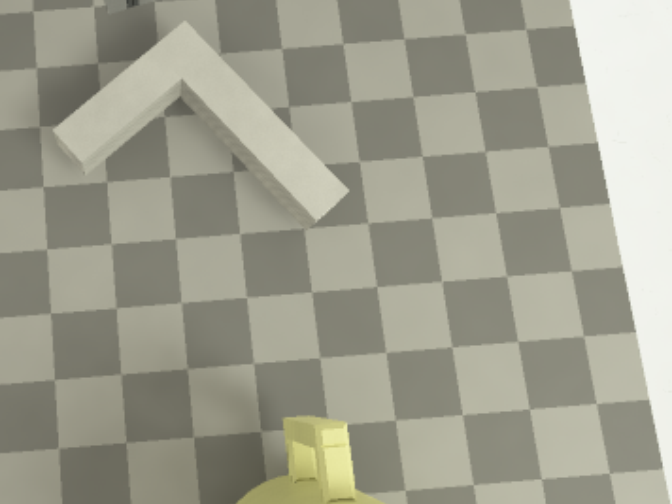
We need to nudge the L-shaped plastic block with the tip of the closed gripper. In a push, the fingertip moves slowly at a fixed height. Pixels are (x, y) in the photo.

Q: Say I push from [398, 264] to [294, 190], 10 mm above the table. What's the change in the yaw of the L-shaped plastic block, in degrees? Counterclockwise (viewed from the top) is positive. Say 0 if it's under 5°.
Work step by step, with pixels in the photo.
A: In the photo, it goes mostly left.
The center of mass is at [200, 121].
The push's line passes through the center of mass.
Pushing left, through the center of mass, slides it with almost no turn.
Answer: 0
